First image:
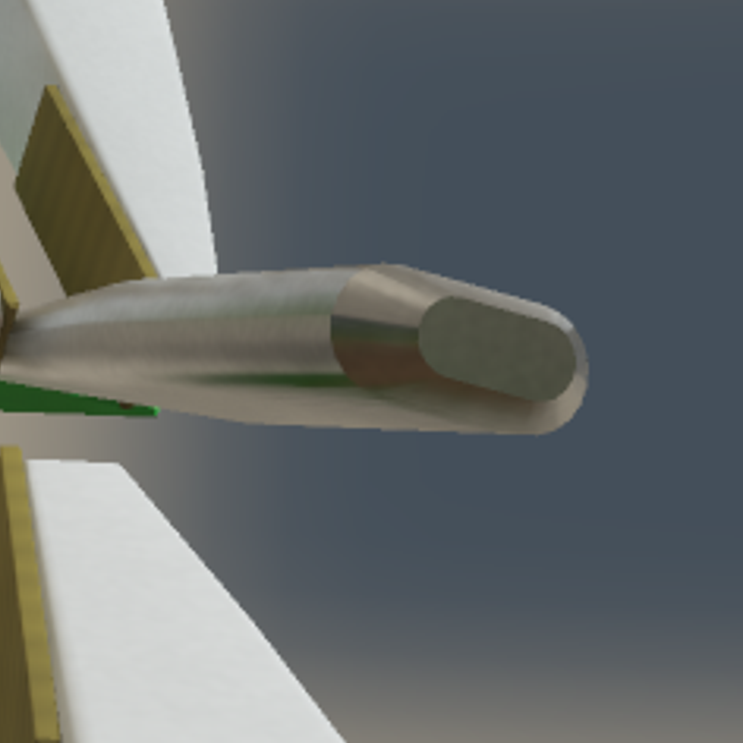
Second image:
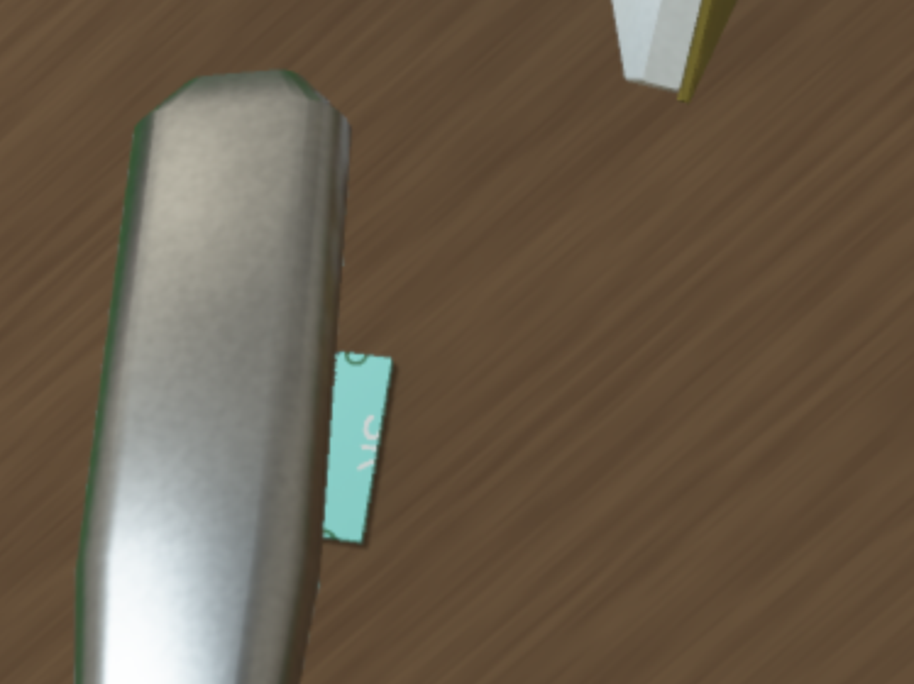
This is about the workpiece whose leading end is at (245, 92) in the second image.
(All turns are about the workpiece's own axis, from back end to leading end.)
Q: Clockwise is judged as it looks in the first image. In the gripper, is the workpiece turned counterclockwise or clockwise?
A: Clockwise
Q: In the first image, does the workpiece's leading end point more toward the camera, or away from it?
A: Toward
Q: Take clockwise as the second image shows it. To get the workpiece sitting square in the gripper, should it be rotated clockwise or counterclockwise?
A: Clockwise
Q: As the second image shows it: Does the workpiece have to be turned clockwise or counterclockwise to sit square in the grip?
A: Clockwise
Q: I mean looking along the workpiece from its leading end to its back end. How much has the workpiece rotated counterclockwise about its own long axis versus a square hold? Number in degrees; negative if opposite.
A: -15
